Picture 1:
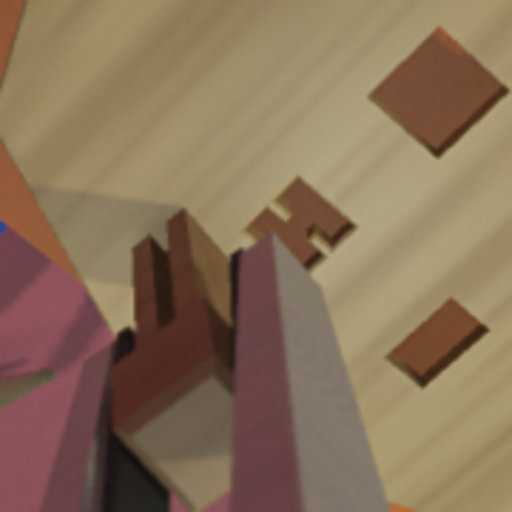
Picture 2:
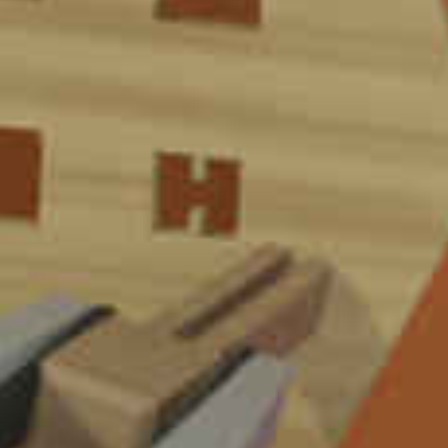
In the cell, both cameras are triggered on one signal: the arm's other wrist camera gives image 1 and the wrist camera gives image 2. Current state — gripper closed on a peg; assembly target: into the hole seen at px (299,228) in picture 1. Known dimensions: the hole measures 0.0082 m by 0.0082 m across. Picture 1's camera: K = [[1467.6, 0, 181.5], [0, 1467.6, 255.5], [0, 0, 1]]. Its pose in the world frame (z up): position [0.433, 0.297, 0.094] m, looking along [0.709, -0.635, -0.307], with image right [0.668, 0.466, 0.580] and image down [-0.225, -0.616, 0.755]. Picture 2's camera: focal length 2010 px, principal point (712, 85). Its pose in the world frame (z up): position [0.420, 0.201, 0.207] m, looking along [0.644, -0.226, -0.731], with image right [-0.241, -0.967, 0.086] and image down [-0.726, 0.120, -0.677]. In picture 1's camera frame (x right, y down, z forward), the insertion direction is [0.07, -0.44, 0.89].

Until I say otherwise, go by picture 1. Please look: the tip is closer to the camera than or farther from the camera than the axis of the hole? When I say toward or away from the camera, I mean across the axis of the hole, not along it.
Farther
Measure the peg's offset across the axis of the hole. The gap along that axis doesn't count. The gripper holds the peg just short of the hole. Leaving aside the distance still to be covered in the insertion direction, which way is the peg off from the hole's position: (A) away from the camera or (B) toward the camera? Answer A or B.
A
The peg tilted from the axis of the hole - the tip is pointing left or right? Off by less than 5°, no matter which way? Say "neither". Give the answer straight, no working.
Left
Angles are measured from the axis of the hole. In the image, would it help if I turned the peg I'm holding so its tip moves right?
Yes
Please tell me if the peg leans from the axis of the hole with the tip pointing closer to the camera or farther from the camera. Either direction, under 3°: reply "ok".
Farther
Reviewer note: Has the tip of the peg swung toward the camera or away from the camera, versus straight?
The tip has swung 7° away from the camera.
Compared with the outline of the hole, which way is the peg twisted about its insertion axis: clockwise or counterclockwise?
It's twisted clockwise.
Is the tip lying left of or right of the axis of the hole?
Left
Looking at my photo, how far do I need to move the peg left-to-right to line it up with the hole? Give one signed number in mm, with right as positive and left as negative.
+12 mm
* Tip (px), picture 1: (179, 252)
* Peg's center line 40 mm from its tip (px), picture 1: (201, 422)
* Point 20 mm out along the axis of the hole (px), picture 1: (299, 321)
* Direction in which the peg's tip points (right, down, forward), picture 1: [-0.05, -0.34, 0.94]
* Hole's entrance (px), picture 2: (195, 198)
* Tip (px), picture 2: (293, 286)
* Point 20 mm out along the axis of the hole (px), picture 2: (135, 259)
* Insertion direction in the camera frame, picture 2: [0.01, -0.21, 0.98]
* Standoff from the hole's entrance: 1 mm
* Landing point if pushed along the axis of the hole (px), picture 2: (295, 284)
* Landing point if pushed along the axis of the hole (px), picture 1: (179, 249)
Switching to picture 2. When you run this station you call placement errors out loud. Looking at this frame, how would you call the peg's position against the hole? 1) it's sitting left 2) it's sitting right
2
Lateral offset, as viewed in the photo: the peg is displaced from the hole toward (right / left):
Right
